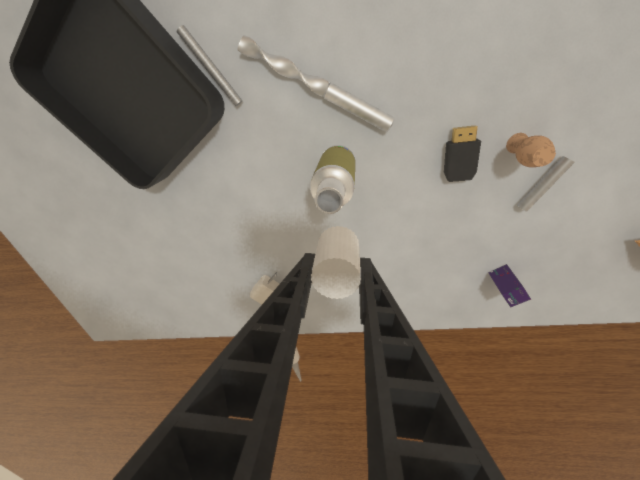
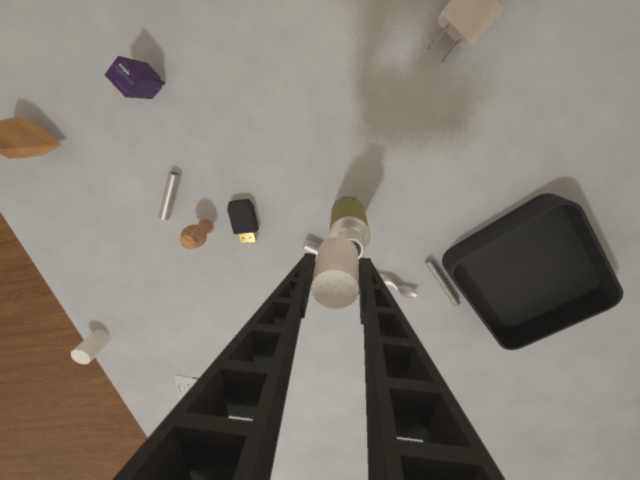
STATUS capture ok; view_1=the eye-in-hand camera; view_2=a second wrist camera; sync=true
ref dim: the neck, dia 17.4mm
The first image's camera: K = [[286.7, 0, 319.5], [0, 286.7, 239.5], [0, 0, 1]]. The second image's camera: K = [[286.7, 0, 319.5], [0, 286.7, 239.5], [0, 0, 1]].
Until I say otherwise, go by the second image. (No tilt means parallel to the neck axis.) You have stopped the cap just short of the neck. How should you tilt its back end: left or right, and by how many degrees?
Right, 2°

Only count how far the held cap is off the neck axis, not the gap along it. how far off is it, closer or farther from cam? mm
closer, 12.3 mm

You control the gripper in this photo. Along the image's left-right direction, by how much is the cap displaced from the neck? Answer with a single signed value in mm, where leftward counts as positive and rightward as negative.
+7.4 mm

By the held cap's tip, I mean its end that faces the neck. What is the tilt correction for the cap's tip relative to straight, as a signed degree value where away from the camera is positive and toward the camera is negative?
+3°

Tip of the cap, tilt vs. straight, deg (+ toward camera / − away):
3°

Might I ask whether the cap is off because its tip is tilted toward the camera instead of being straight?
Yes
